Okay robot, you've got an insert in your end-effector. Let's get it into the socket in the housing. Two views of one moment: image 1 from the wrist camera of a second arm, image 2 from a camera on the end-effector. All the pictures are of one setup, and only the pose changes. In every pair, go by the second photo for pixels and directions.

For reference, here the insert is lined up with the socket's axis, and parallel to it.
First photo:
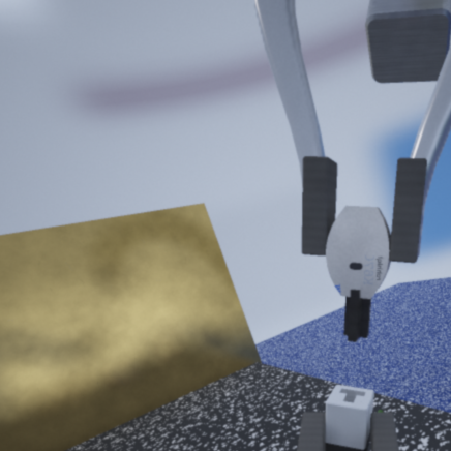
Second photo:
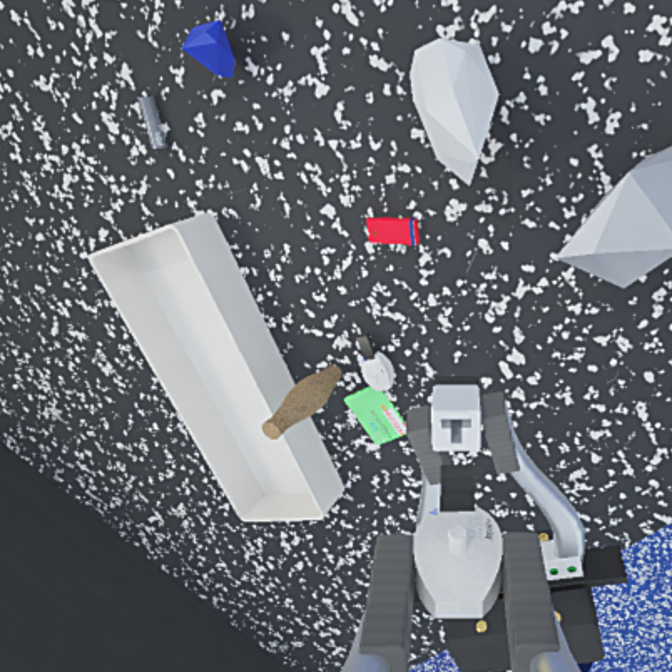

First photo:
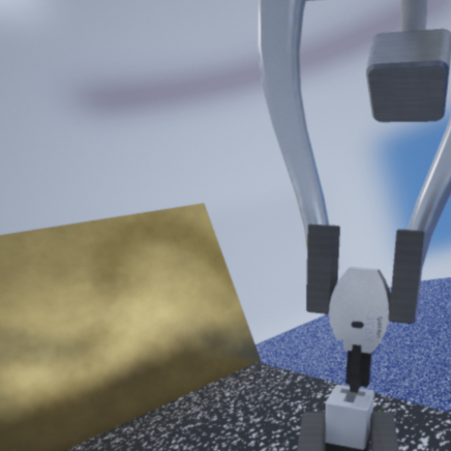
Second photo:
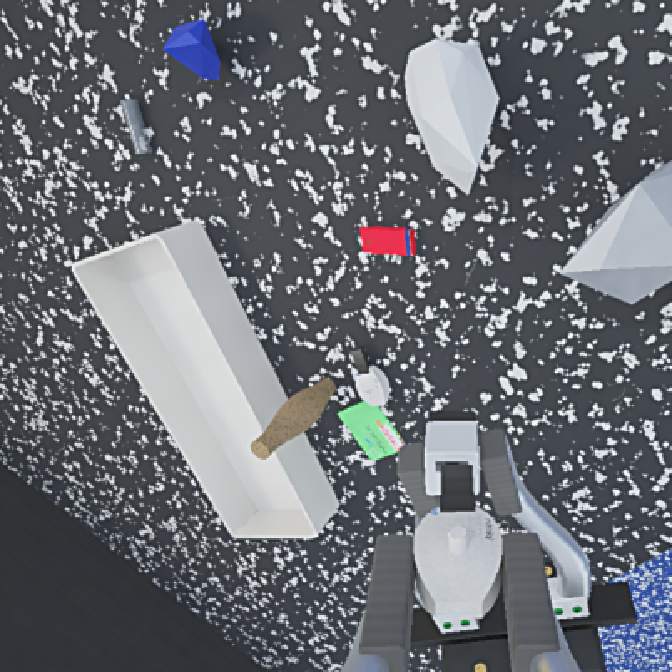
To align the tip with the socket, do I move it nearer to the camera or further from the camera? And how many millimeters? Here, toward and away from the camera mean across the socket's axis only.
1.7 mm further
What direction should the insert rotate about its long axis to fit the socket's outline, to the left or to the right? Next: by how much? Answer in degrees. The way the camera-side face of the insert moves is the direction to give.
0.0°
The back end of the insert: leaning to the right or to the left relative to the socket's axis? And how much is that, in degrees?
0.0°
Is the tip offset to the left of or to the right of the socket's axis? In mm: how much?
1.4 mm right
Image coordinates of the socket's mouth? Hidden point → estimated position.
(452, 474)
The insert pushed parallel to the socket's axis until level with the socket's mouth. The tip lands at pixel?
(456, 470)
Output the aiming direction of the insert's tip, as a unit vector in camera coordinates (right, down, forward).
[0.00, -0.48, 0.88]
